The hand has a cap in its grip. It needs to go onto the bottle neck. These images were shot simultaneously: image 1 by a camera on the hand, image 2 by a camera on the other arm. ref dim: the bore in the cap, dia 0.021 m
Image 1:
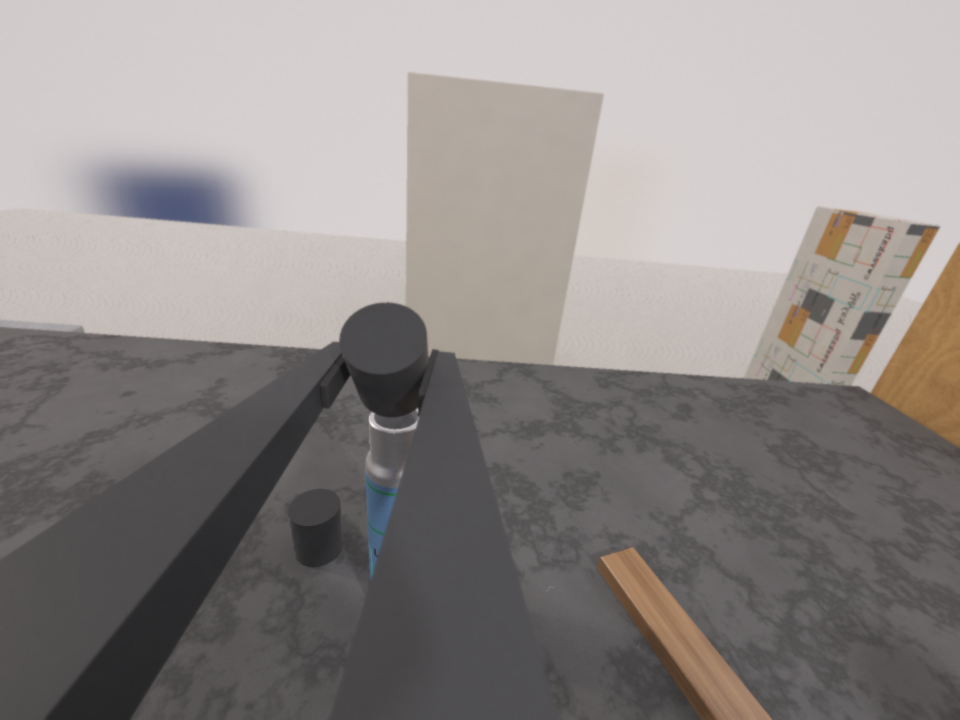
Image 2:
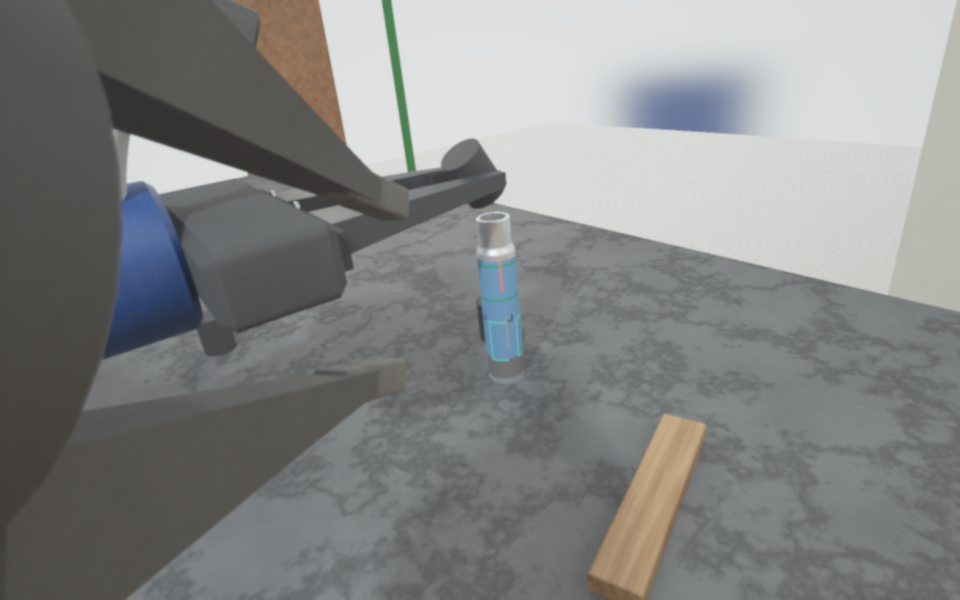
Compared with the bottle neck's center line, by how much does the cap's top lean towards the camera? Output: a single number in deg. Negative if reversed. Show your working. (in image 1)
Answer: If it were straight, the cap would be seen about 59° from end-on
It's seen about 28° from end-on
Its top leans 59 - 28 = 31° closer to the camera, so its leading end points farther from the camera
Answer: 31

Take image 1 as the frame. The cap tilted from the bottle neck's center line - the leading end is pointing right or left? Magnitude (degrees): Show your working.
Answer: Leading end at (394, 384)
30 mm back along its center line: (384, 337)
If it were straight, that would be at (394, 304)
The difference has a component of 9.7 px left
At about 3.34 px/mm, that's 9.7 / 3.34 = 2.9 mm
Its top leans asin(2.9 / 30) = 6° that way, so its leading end points right
Answer: right, 6 deg

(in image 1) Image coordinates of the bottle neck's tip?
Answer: (396, 416)

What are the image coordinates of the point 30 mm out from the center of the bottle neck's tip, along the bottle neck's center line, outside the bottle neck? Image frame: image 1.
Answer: (396, 343)

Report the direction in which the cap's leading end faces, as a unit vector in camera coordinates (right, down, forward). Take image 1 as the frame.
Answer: [-0.07, 0.51, 0.86]

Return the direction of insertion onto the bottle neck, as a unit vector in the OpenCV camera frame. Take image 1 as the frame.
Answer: [-0.09, 0.89, 0.45]

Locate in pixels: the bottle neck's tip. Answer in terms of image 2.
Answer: (492, 216)

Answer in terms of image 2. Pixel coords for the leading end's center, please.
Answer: (487, 193)

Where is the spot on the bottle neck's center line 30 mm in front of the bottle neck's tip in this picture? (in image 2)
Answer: (488, 166)

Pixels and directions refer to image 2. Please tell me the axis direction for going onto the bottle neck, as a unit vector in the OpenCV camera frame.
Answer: [0.10, 0.90, 0.43]

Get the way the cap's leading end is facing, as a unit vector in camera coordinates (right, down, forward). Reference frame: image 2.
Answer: [0.50, 0.59, 0.64]

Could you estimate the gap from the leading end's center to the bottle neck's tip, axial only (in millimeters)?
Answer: 14.8 mm

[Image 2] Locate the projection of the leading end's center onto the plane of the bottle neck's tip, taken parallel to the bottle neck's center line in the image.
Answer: (489, 217)

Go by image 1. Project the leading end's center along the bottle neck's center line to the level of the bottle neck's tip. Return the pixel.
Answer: (394, 419)
